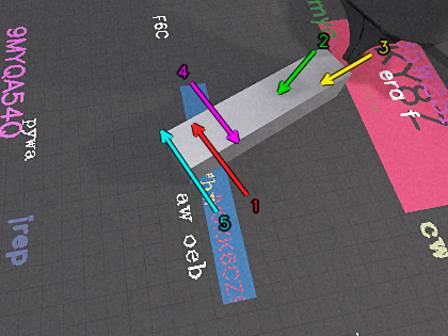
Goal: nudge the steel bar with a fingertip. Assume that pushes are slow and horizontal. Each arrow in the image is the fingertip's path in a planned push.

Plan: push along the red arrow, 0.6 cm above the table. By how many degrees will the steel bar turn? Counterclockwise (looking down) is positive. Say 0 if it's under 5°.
-31
